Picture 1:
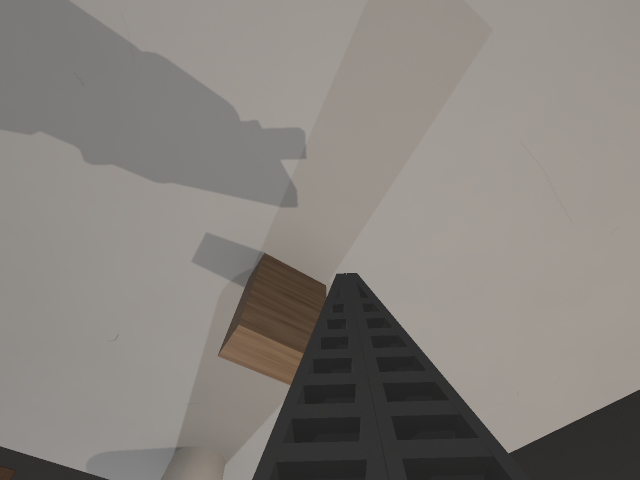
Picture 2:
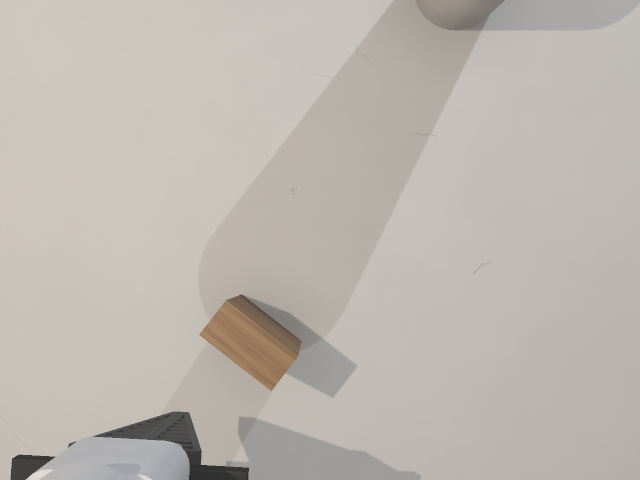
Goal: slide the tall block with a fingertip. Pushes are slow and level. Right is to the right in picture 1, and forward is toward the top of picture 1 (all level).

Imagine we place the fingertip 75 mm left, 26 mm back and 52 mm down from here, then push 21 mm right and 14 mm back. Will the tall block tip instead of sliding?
No.
